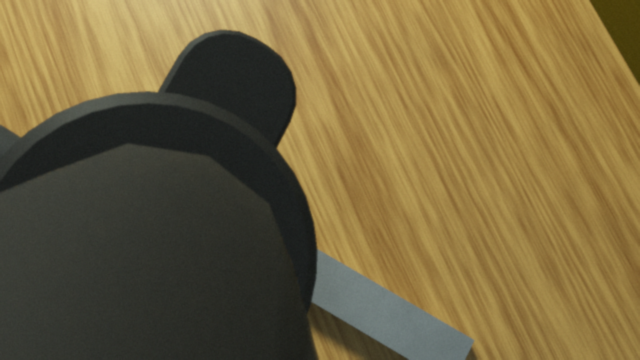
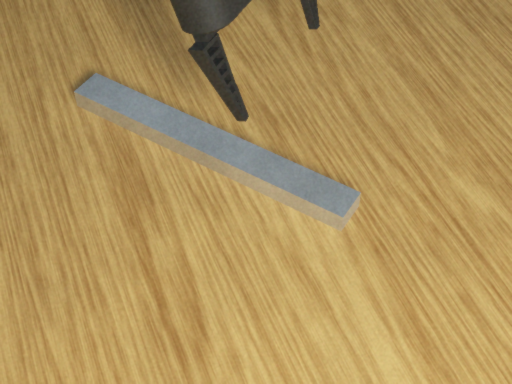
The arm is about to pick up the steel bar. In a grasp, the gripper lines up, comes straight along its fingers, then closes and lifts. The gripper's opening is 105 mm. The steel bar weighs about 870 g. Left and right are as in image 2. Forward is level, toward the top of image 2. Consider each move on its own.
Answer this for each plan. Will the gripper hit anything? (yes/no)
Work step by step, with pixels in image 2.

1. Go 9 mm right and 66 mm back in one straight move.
Path of the gripper's tip: (280, 70) to (296, 137)
Height above the table: 90 mm to 90 mm
Nothing is in the way.
Answer: no

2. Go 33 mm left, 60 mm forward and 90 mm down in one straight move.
Path of the gripper's tip: (280, 70) to (236, 106)
Height above the table: 90 mm to 0 mm
After 92 mm, a finger hits the steel bar at (204, 144).
Answer: yes

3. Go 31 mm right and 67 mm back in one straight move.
Path of the gripper's tip: (280, 70) to (331, 139)
Height above the table: 90 mm to 90 mm
Nothing is in the way.
Answer: no
